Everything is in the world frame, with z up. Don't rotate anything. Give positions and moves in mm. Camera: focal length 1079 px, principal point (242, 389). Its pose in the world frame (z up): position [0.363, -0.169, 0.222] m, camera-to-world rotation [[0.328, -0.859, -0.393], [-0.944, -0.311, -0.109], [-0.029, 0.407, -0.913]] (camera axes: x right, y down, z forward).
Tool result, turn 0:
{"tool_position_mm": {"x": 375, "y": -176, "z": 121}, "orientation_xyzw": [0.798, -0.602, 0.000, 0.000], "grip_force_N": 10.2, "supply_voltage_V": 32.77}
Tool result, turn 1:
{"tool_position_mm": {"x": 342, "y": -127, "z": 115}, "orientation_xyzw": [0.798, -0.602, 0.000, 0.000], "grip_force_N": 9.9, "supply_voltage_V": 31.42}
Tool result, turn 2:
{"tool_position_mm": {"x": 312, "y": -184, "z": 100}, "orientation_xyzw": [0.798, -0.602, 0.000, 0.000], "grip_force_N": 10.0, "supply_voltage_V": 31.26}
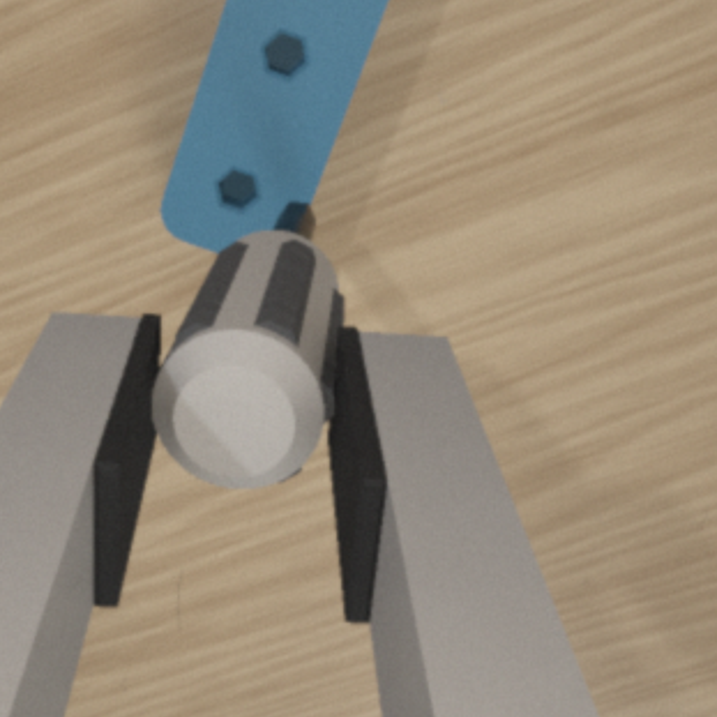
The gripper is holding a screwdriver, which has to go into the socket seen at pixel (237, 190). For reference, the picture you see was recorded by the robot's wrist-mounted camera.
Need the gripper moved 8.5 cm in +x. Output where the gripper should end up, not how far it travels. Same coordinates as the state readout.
{"x": 397, "y": -184, "z": 100}

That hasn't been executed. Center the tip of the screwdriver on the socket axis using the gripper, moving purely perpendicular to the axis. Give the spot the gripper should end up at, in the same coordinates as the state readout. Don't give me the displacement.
{"x": 312, "y": -172, "z": 100}
